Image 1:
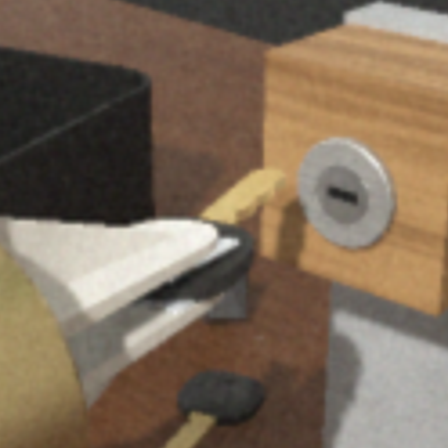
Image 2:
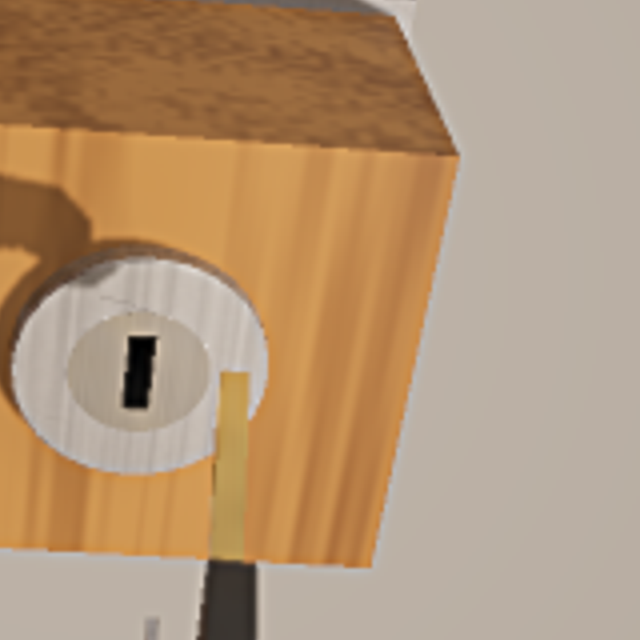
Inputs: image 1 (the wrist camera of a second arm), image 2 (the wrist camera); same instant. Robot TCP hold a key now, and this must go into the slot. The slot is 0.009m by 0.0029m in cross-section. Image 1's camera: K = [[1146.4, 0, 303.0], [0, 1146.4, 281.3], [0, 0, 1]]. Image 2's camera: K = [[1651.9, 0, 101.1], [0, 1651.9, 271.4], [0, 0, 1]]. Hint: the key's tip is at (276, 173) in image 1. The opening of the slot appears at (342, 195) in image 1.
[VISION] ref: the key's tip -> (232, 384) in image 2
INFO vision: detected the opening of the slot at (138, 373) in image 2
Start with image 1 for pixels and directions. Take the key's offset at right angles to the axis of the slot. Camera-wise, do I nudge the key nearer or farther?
nearer
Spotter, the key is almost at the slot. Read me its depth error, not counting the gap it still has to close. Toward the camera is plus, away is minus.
-3 mm
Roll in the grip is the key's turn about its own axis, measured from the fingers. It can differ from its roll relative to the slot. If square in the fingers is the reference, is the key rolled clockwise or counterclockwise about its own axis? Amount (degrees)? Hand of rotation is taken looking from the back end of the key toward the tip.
clockwise, 5°
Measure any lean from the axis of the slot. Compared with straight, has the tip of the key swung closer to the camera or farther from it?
farther
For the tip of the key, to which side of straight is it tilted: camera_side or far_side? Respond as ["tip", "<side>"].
["tip", "far_side"]
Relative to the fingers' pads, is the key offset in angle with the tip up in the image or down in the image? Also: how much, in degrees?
up, 7°
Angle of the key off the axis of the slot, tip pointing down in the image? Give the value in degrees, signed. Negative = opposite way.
-10
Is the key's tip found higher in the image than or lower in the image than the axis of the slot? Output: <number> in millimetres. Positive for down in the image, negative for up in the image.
-11
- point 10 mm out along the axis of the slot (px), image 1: (317, 208)
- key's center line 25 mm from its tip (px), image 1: (220, 222)
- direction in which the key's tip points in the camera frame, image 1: [0.45, -0.48, 0.76]
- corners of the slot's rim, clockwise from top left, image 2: (128, 334), (157, 336), (148, 410), (120, 408)
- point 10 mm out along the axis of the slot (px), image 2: (142, 430)
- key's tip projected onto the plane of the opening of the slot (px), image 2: (220, 303)
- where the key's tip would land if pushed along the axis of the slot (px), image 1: (312, 156)
